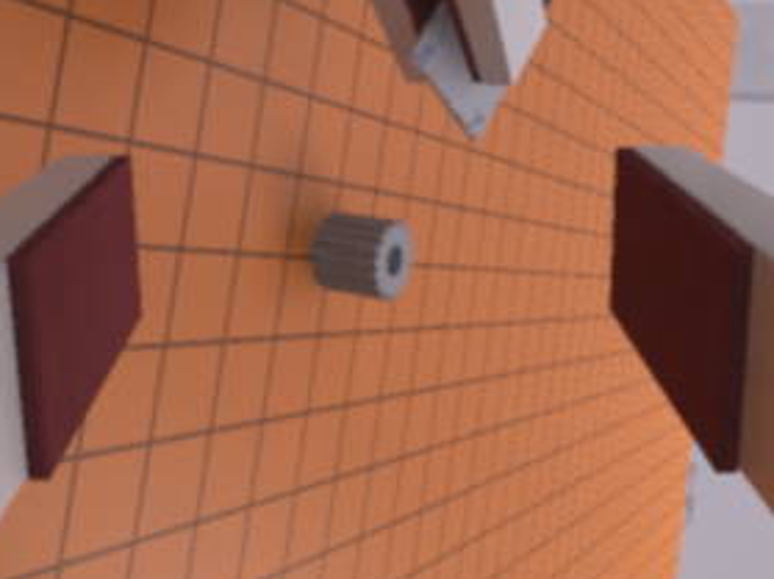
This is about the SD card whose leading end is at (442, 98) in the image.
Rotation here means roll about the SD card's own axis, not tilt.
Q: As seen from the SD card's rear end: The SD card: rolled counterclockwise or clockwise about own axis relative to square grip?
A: clockwise
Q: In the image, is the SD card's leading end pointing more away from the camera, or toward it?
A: toward
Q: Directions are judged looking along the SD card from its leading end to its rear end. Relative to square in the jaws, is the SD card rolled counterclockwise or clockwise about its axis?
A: counterclockwise
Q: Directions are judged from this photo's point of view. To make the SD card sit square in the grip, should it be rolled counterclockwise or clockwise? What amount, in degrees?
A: clockwise, 20°
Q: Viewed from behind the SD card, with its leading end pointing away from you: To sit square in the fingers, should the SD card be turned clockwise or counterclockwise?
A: counterclockwise
